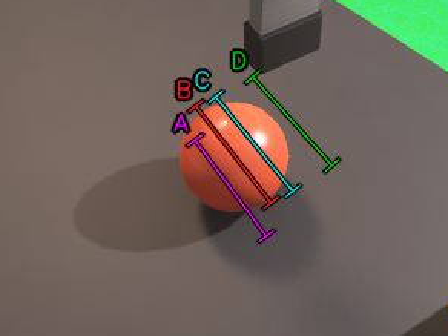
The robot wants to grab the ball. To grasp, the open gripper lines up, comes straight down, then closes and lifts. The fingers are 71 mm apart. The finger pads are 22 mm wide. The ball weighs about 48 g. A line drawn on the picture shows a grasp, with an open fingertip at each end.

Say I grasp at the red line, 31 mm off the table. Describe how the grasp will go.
It's held firmly, and lifts cleanly.
